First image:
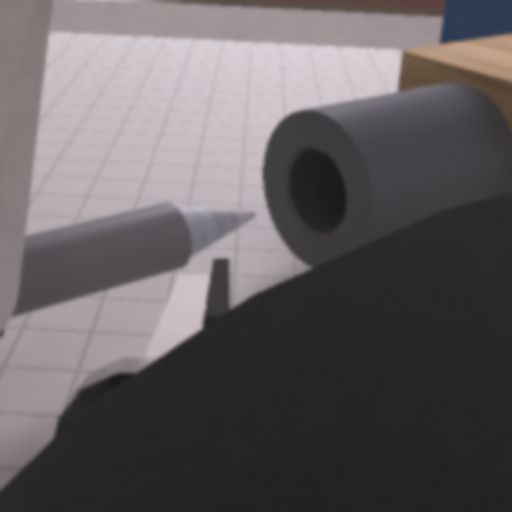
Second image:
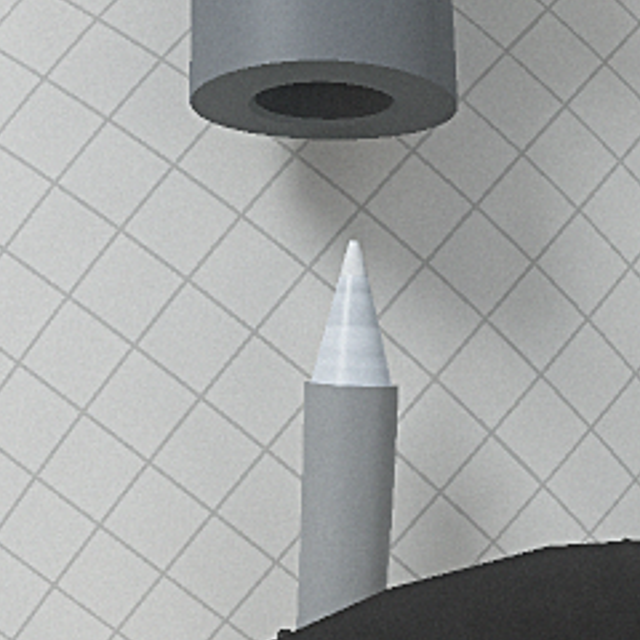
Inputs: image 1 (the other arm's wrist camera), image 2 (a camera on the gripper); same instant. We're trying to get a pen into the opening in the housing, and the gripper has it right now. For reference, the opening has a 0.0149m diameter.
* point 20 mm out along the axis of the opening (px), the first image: (221, 216)
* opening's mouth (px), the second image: (323, 106)
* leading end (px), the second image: (354, 241)
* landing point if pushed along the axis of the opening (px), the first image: (326, 194)
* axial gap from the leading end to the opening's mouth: 15.6 mm
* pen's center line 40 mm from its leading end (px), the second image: (341, 597)
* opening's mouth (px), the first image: (314, 192)
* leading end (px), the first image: (254, 213)
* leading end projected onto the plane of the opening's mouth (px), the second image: (353, 106)
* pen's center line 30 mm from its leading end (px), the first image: (87, 257)
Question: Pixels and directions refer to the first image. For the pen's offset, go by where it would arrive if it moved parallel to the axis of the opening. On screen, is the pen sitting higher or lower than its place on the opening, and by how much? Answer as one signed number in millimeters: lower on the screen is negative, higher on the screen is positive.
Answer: -1.0 mm
